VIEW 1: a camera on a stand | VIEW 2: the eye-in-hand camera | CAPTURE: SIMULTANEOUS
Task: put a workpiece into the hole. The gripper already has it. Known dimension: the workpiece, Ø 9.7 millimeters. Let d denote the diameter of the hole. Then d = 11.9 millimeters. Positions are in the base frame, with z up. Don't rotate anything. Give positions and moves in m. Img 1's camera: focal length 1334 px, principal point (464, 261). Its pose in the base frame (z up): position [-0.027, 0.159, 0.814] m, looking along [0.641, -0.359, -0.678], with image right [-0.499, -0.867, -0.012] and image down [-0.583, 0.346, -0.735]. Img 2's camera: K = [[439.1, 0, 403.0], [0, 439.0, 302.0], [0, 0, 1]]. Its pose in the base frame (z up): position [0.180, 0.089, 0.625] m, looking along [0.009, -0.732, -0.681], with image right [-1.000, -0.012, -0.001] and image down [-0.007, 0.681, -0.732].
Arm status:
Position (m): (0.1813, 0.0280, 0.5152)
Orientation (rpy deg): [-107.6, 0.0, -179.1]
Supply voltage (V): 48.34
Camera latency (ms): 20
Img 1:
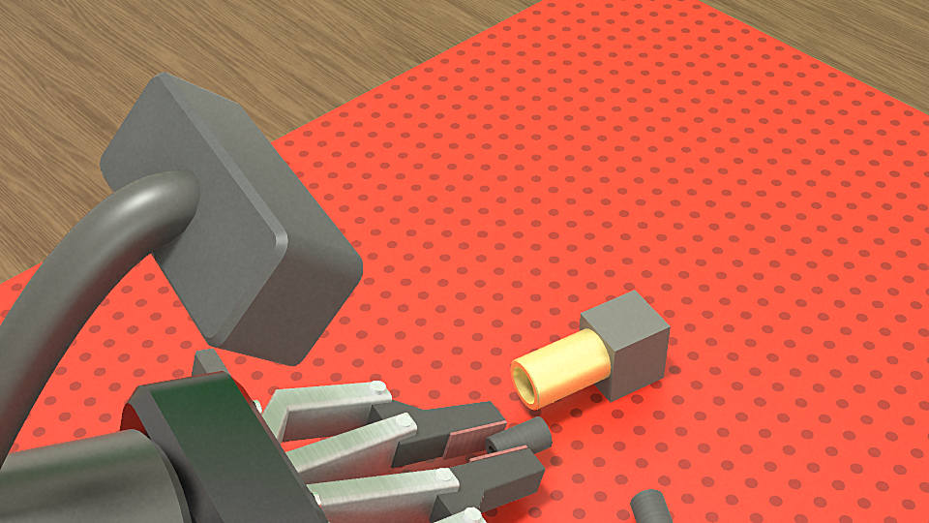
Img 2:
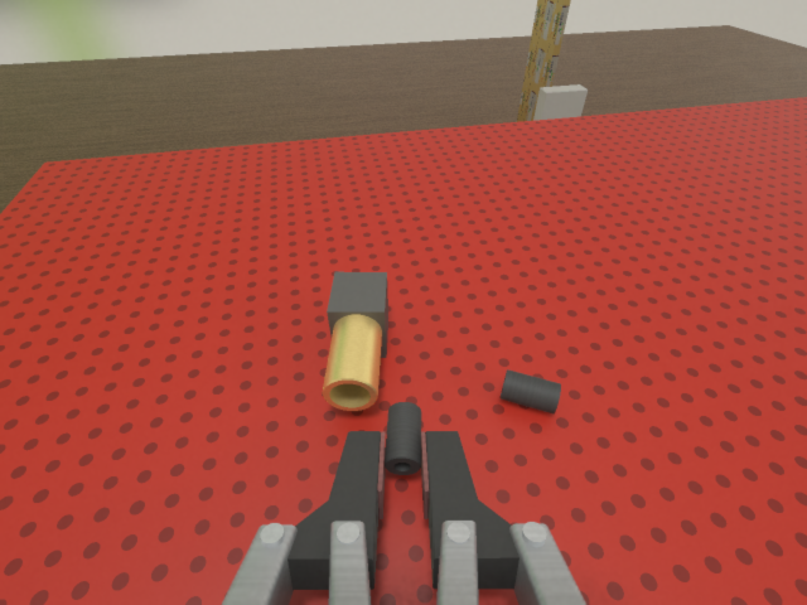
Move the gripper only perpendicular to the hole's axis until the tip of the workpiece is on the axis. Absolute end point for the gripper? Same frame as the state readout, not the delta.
(0.1973, 0.0280, 0.5183)
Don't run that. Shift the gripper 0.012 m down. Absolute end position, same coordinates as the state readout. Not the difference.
(0.1813, 0.0280, 0.5032)
